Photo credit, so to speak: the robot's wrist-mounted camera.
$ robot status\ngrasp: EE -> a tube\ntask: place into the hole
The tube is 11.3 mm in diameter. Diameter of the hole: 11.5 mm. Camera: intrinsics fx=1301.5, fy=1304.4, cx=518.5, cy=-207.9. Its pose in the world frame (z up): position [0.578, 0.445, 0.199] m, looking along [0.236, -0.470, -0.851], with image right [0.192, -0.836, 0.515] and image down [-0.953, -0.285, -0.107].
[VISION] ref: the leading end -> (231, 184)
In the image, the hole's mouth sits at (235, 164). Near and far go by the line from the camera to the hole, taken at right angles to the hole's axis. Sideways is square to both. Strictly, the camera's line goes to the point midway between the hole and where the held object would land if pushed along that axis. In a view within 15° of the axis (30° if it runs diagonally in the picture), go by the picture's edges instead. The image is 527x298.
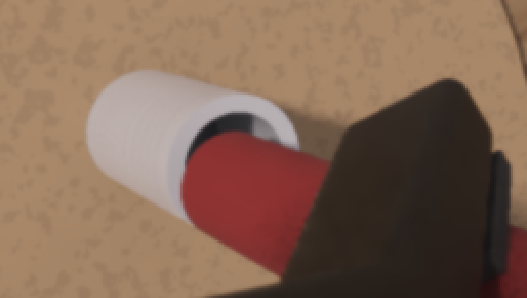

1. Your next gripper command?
Move the tube 2.1 mm up in the image and 0.6 mm away from the camera. Then slide it straight in.
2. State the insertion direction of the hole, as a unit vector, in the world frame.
[0.00, 0.00, -1.00]
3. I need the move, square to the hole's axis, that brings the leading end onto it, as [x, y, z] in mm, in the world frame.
[1.9, -1.1, 0.0]
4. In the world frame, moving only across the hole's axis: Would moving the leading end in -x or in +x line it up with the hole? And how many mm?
1.9 mm +x
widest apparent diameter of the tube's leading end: 110 px
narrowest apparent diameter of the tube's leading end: 95 px
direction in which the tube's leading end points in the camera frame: [-0.52, 0.10, 0.85]
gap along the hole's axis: 3.2 mm
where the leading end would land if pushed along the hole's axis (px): (221, 180)
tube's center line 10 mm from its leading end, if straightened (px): (262, 199)
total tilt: 1°
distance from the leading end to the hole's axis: 2.2 mm
